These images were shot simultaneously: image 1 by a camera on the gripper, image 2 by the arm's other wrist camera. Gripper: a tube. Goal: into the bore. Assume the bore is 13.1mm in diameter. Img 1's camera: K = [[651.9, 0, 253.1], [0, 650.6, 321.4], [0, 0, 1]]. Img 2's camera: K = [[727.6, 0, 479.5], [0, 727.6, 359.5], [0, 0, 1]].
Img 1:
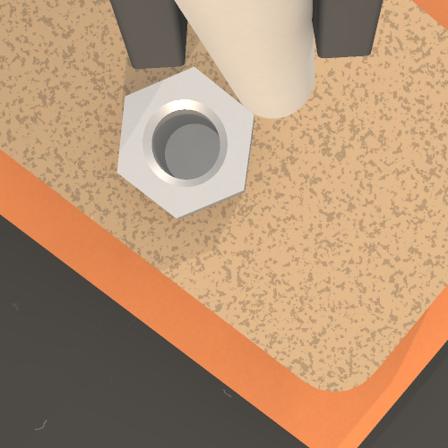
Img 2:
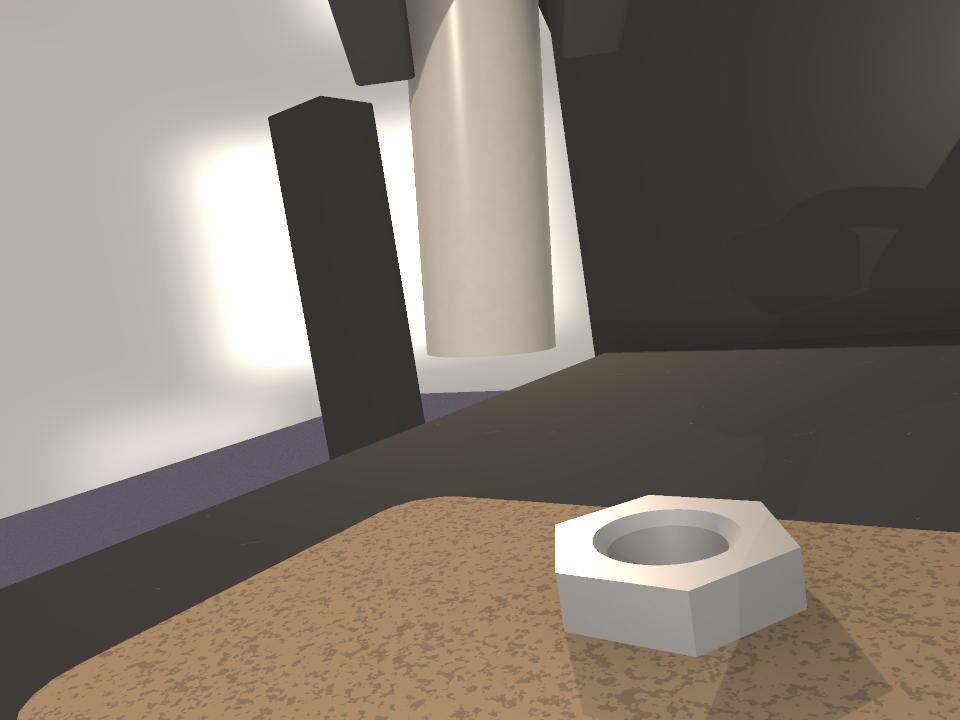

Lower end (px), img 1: (273, 76)
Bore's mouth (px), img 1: (185, 143)
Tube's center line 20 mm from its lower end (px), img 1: (261, 38)
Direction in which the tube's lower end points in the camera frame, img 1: [0.10, -0.15, 0.98]
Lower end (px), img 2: (491, 349)
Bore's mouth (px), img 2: (665, 534)
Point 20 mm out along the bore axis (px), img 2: (642, 357)
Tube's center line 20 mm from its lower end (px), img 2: (478, 138)
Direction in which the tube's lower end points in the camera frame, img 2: [0.06, 0.99, 0.11]
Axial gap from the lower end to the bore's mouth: 24 mm
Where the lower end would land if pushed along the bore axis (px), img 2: (527, 584)
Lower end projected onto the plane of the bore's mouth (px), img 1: (270, 105)
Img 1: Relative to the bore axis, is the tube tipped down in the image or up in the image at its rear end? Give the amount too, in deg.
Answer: 0°
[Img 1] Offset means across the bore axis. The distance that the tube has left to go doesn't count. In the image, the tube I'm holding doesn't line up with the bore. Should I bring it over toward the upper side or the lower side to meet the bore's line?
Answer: lower
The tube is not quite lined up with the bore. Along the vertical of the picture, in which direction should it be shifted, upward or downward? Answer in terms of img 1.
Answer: Downward
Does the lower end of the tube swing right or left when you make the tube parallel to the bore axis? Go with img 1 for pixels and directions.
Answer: Left
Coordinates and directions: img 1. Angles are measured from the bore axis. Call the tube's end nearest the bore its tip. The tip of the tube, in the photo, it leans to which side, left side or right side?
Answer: right
